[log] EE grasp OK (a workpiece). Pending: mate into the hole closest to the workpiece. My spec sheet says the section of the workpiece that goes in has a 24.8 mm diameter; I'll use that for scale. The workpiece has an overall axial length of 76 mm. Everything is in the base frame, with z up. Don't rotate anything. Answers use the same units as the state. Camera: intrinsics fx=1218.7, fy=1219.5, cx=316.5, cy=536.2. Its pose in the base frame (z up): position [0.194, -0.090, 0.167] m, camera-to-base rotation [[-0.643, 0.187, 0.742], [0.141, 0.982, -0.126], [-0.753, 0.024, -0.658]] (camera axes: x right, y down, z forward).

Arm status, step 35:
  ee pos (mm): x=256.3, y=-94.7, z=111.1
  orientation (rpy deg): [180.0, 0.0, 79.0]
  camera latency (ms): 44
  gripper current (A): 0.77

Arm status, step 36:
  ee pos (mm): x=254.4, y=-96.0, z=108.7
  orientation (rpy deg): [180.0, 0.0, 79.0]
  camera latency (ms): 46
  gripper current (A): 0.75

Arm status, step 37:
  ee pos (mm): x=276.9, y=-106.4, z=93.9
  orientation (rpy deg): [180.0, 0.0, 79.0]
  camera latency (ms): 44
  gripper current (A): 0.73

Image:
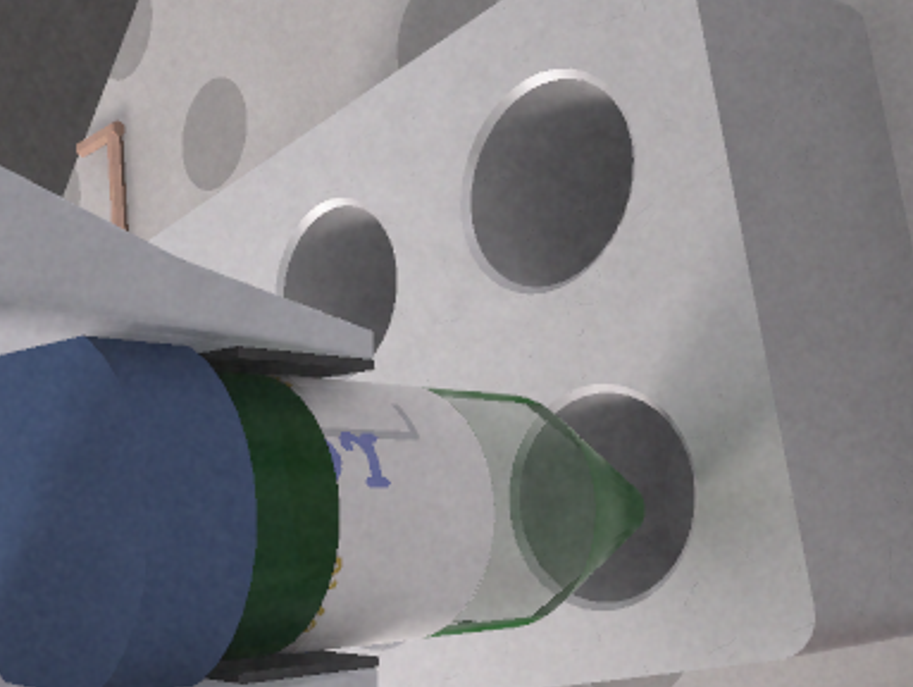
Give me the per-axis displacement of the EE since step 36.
x=22.5, y=-10.4, z=-14.8
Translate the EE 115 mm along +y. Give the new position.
x=276.9, y=8.6, z=93.9
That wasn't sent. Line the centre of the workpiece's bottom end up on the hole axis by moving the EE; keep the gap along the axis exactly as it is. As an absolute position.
x=280.3, y=-108.6, z=93.9
